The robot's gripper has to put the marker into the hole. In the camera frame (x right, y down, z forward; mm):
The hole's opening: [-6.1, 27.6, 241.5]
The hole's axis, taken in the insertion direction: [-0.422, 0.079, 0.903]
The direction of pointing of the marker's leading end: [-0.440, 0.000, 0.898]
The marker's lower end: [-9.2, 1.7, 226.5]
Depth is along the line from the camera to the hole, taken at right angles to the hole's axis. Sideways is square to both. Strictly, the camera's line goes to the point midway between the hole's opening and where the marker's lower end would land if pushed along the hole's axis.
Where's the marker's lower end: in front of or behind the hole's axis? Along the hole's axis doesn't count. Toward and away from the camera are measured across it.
in front
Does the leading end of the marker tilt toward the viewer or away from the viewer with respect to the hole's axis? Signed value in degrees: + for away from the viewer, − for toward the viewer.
-0.9
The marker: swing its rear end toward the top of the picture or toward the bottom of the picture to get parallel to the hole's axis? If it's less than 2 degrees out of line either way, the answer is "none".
up
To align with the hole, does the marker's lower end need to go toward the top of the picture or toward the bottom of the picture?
down
